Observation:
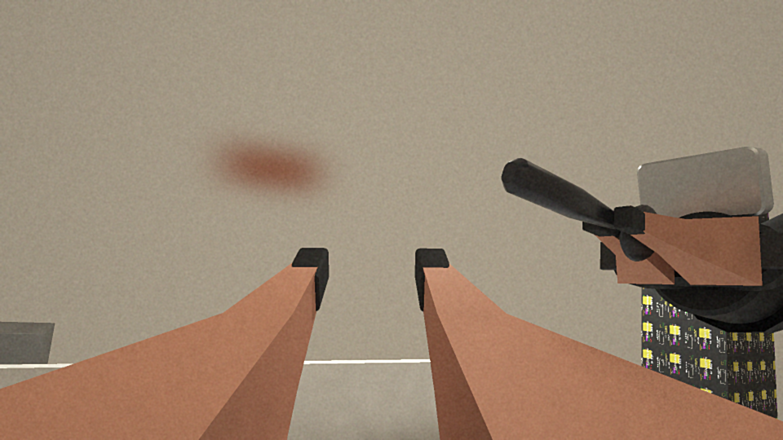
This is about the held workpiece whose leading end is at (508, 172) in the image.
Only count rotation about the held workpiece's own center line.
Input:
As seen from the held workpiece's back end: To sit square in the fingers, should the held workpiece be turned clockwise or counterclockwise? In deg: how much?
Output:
Clockwise, 17°
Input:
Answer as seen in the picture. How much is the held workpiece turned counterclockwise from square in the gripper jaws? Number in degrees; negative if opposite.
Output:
-17
